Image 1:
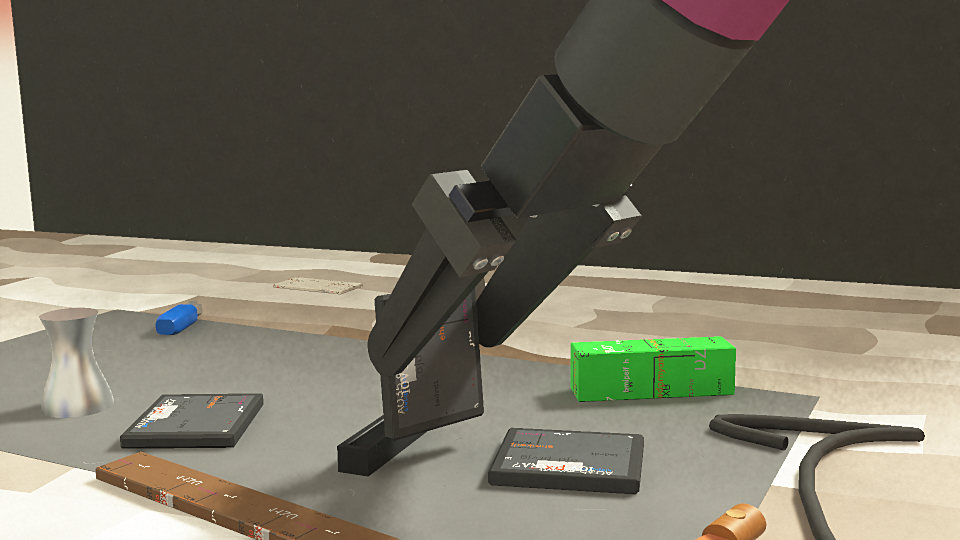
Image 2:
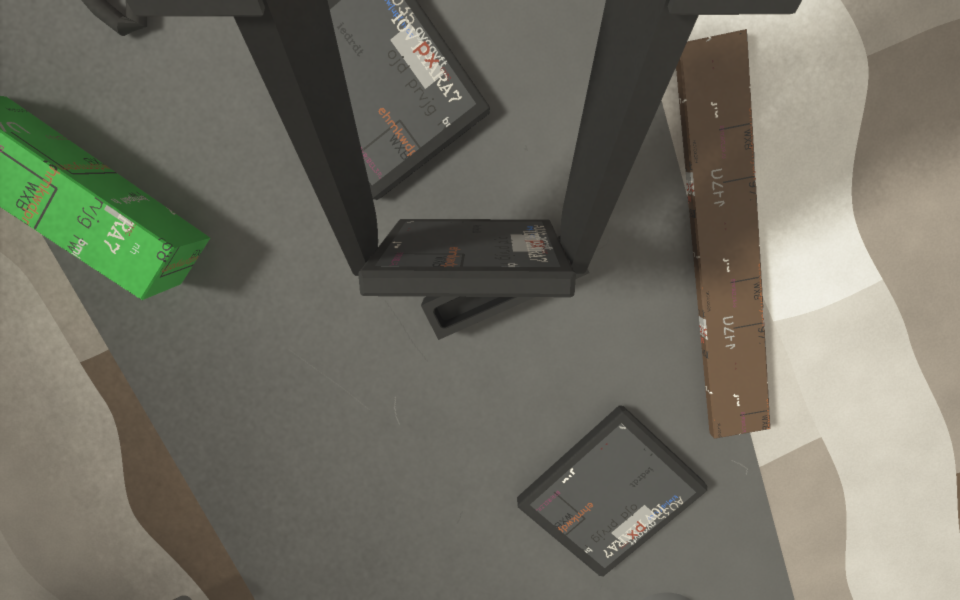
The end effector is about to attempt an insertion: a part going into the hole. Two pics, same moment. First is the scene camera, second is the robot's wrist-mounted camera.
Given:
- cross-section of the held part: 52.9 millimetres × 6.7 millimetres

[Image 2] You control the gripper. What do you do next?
Tilt the part's rear end 6 degrees up in the image, pivoting on its leading end. Turn it 25 degrees counterclockwise, as seen from its rear end. Shift the part 11.0 mm right and 22.7 mm down in the image. Then slide it straight in.
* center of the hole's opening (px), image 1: (385, 424)
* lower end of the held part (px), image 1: (436, 427)
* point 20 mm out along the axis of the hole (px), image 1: (384, 382)
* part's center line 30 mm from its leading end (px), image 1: (431, 360)
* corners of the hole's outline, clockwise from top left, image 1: (347, 444), (404, 405), (420, 407), (364, 446)
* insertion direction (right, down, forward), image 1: [0.02, 0.98, 0.20]
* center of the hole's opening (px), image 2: (504, 289)
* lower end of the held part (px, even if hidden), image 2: (474, 227)
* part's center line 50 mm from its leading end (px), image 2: (468, 270)
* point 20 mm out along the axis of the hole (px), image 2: (507, 303)
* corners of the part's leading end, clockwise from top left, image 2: (402, 221), (546, 221), (546, 234), (402, 233)
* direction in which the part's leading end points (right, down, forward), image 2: [0.03, -0.36, 0.93]
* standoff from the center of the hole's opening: 1.9 mm
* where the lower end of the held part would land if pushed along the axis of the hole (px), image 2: (474, 227)
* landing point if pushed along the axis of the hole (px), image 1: (436, 431)
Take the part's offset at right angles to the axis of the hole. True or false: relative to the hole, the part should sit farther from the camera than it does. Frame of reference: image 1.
True
